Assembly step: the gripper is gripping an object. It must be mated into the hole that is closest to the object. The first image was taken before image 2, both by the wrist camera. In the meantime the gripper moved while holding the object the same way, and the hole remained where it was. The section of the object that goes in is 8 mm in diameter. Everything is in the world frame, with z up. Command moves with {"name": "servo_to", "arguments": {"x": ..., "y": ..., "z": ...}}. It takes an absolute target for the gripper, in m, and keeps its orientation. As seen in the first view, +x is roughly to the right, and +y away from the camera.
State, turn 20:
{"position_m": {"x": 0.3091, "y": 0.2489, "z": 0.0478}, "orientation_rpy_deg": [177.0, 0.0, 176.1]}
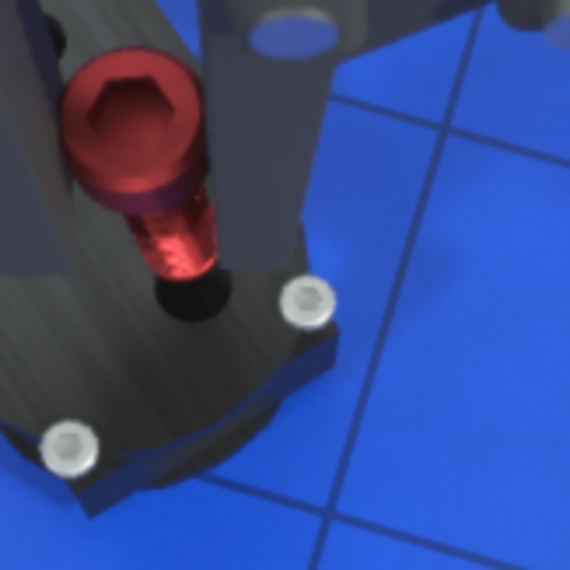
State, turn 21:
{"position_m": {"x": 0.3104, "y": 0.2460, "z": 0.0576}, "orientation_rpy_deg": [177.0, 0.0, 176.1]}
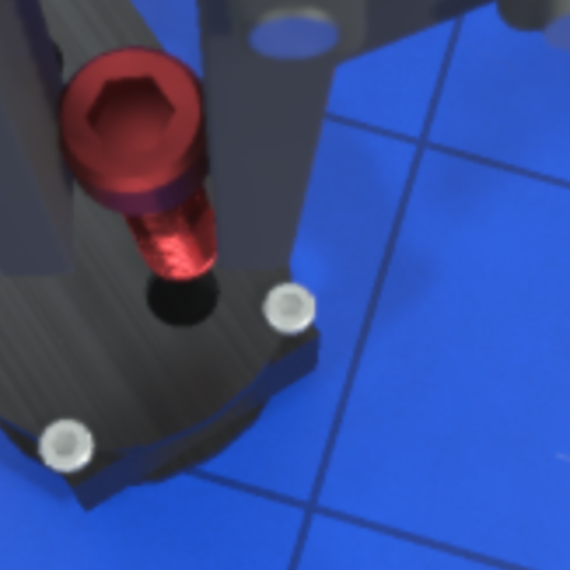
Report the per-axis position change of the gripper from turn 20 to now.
{"x": 0.0013, "y": -0.0029, "z": 0.0098}
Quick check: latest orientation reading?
[177.0, 0.0, 176.1]
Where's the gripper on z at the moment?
0.0576 m
